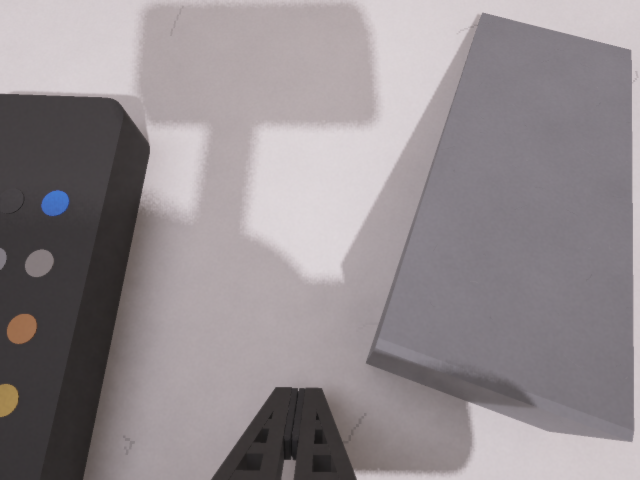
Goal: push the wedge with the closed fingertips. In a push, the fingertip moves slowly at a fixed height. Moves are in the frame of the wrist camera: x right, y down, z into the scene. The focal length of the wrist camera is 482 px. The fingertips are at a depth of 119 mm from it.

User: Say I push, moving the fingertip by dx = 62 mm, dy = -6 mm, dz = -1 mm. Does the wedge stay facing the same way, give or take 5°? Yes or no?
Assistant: No
